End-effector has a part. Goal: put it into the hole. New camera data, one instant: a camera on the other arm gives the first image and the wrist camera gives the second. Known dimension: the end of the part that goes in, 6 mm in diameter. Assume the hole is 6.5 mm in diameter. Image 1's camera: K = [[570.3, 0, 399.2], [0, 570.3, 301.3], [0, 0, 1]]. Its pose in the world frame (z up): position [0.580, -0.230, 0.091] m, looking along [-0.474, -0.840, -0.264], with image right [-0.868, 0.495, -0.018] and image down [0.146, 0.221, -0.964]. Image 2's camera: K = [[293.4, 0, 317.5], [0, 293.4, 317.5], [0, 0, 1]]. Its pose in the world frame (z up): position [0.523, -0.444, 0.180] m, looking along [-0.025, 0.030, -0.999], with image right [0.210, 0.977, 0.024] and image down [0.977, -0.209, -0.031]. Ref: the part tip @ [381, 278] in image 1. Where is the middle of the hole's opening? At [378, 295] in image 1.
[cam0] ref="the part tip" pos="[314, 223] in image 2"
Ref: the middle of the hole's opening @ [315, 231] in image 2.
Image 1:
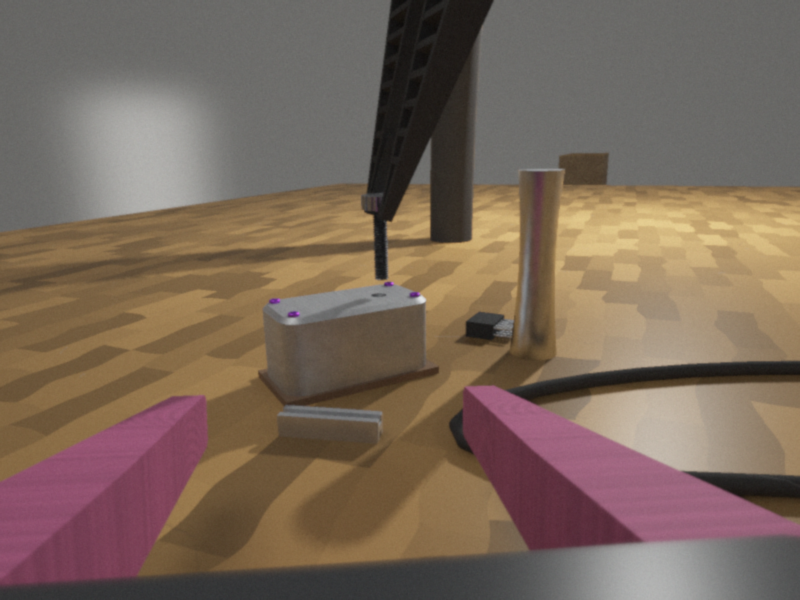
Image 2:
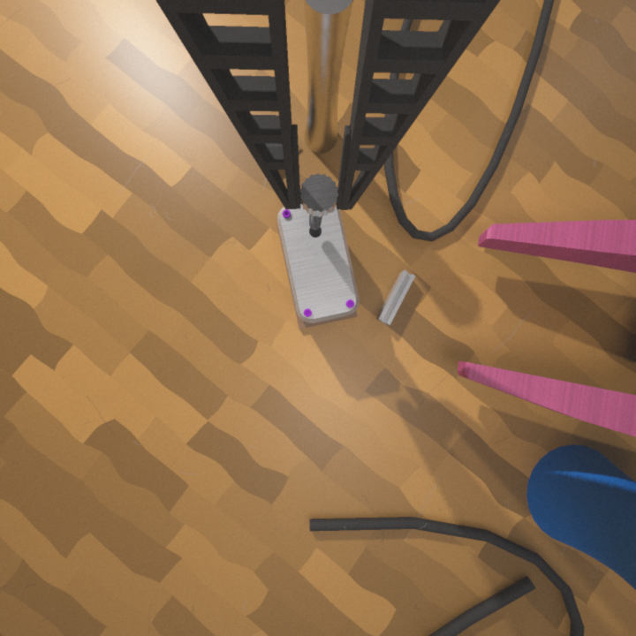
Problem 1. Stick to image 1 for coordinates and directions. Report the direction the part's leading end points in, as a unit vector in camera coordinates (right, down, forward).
[0.02, 0.95, 0.30]

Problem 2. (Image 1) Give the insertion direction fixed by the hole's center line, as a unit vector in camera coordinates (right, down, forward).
[0.02, 0.96, 0.26]

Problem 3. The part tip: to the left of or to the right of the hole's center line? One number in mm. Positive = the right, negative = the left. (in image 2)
-0.4

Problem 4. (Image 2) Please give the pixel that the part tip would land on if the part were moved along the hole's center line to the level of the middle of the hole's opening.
[314, 228]

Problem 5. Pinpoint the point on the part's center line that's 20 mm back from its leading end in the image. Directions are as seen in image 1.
[380, 230]

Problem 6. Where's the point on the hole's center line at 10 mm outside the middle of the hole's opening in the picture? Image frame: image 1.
[378, 271]

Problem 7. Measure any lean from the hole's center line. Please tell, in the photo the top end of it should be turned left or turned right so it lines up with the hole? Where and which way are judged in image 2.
left

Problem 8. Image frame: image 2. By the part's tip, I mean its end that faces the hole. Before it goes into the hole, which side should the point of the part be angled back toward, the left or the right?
It should be angled back toward the right.

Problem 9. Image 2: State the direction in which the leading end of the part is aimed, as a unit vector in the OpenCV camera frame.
[-0.06, 0.02, 1.00]

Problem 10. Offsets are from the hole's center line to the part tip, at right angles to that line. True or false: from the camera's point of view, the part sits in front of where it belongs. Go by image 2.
False

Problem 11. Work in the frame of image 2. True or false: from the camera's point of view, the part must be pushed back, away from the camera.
False

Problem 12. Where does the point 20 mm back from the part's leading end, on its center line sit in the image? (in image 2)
[317, 207]

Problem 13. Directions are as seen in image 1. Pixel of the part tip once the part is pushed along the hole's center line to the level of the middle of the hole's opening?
[382, 294]

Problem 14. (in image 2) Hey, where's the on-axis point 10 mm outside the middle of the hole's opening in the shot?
[315, 224]
